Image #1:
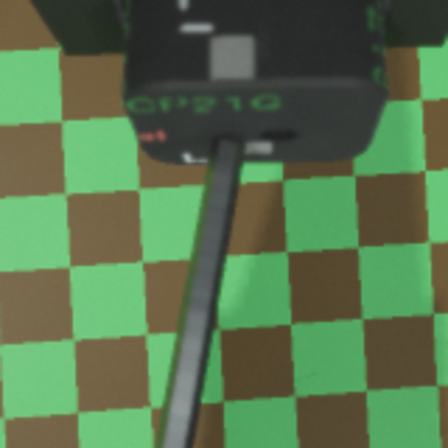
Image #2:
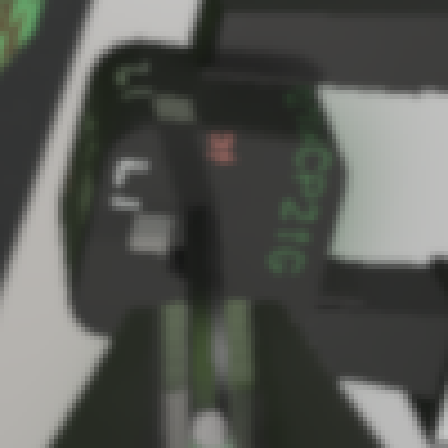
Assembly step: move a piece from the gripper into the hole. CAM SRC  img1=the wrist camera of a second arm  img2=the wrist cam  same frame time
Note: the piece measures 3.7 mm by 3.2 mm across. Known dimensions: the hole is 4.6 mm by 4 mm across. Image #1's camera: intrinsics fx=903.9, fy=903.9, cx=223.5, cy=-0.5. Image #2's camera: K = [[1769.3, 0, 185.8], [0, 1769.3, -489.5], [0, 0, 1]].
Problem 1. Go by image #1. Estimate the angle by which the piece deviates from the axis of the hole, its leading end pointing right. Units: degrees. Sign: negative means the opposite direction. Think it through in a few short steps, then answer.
Leading end at (229, 140)
20 mm back along its center line: (193, 339)
If it were straight, that would be at (232, 343)
The difference has a component of 40.4 px left
At about 10.26 px/mm, that's 40.4 / 10.26 = 3.9 mm
Its back end leans asin(3.9 / 20) = 11° that way, so its leading end points right
=> 11
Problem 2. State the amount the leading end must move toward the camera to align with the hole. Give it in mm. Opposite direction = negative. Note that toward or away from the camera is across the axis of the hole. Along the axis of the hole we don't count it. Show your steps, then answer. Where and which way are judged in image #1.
Image #1: leading end at (229, 140), hole at (278, 135)
Image #2: leading end at (201, 221), hole at (187, 261)
Let g be the gap along the axis, d the offset away from image #1's camera, and s the offset to the right in image #1
s ≈ -5.2 mm
In image #1 it looks 0.4 mm out along the axis: 0.95 g + 0.3 d + 0.01 s = 0.4
In image #2 it looks 2.3 mm across the axis (right is positive): -0.92 d - 0.39 s = 2.3
Solving: g = 0.6 mm, d = -0.3 mm
=> -0.3
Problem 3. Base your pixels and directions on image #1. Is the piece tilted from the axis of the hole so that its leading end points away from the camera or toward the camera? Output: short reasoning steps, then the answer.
If it were straight, the piece would be seen about 73° from end-on
It's seen about 83° from end-on
Its back end leans 83 - 73 = 10° away from the camera, so its leading end points toward the camera
=> Toward
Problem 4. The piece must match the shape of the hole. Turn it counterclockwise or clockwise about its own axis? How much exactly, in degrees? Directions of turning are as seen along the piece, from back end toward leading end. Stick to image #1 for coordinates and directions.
Hard to tell from this view: probably between 19° clockwise and 11° counterclockwise. I'd look again from closer, or from another side.
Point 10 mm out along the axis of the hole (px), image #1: (282, 231)
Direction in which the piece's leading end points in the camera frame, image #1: [0.18, -0.95, 0.26]
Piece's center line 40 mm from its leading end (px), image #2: (210, 427)
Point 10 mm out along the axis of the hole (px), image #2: (201, 327)
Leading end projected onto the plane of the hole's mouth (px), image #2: (200, 217)
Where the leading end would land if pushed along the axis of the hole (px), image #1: (229, 135)
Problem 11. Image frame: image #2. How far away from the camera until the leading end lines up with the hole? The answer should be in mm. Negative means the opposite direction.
4.6
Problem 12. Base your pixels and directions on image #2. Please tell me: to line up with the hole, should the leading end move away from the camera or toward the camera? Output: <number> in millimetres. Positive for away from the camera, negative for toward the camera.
4.6
